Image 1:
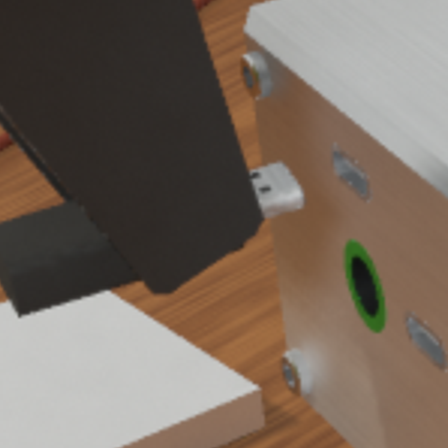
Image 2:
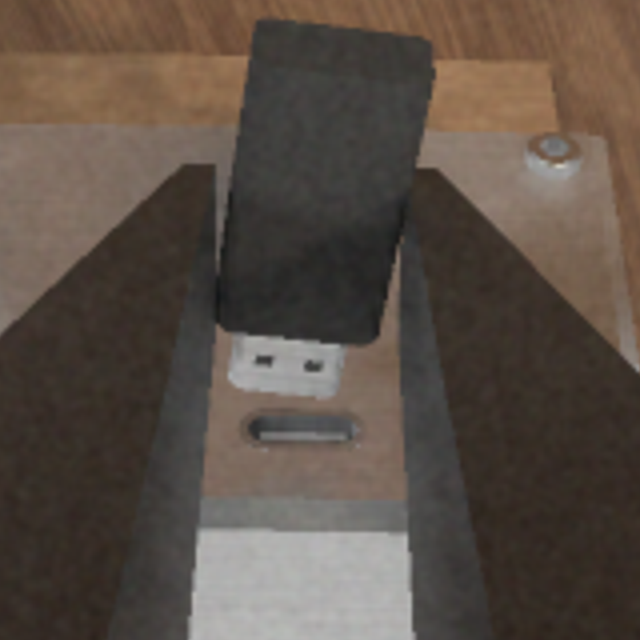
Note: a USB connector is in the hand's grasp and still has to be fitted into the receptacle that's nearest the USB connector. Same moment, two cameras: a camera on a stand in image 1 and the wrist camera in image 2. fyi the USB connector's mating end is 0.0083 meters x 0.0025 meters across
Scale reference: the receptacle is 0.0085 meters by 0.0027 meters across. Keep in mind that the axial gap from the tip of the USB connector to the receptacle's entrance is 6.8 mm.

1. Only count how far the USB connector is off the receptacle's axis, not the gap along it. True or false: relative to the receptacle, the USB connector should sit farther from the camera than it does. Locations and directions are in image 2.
True
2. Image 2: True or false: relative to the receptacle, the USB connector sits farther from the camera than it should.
False
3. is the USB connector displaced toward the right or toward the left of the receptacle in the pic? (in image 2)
toward the left
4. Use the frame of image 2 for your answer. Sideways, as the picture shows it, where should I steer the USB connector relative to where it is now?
Further right
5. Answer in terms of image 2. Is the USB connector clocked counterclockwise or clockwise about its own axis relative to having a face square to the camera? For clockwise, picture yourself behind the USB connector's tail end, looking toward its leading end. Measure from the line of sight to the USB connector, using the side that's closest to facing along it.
counterclockwise
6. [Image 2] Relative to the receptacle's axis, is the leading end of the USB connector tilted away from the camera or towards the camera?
towards
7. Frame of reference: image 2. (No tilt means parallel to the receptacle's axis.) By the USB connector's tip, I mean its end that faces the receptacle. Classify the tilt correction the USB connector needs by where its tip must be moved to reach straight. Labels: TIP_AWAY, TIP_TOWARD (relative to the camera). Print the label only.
TIP_AWAY
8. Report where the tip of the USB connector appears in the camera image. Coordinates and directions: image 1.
(293, 183)
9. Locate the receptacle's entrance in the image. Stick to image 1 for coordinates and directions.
(350, 172)
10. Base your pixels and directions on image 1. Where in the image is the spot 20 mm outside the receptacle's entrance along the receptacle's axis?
(168, 229)
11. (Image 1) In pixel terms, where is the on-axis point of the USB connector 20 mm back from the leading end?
(102, 241)
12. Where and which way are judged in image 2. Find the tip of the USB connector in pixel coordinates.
(283, 384)
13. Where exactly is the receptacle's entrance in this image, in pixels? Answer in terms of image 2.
(302, 429)
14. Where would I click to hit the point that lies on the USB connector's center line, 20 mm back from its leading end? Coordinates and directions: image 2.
(321, 174)
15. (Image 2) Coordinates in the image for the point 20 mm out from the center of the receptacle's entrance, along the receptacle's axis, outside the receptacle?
(306, 241)
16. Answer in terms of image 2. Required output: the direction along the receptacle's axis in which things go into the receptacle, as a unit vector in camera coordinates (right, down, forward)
[-0.02, 0.70, 0.71]
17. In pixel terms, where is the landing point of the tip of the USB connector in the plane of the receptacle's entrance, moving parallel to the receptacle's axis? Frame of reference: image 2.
(282, 443)
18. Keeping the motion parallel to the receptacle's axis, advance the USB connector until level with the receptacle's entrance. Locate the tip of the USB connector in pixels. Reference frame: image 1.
(354, 164)
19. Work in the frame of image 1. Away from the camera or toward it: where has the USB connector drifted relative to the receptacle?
Toward it
